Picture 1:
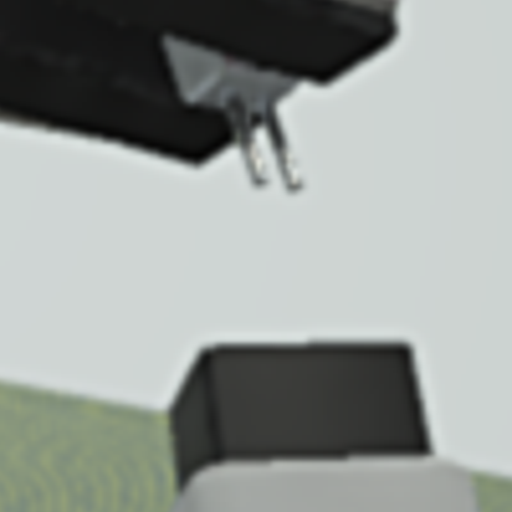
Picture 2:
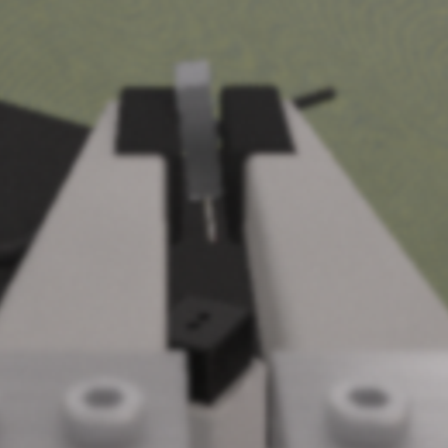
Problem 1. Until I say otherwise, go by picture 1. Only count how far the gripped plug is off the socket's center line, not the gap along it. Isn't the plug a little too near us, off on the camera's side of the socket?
Yes
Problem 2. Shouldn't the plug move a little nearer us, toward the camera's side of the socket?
No
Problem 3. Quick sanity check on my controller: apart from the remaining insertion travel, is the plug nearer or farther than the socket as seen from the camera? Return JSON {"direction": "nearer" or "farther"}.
{"direction": "nearer"}
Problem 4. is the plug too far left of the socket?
no
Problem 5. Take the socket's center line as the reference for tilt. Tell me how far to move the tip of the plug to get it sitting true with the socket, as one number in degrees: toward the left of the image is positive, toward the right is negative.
8°
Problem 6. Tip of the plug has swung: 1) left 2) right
2
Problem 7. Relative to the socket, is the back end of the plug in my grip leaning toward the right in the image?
No
